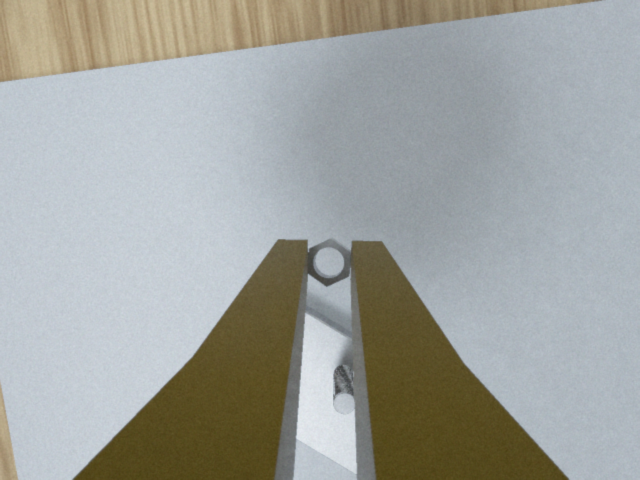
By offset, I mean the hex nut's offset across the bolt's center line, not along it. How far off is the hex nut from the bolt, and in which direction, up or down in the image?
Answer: 38 mm up

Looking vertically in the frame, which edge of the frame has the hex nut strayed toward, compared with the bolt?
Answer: The top edge

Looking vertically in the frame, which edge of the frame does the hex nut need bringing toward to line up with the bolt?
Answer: The bottom edge

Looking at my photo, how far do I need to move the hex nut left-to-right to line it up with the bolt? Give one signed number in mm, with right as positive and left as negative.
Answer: +4 mm
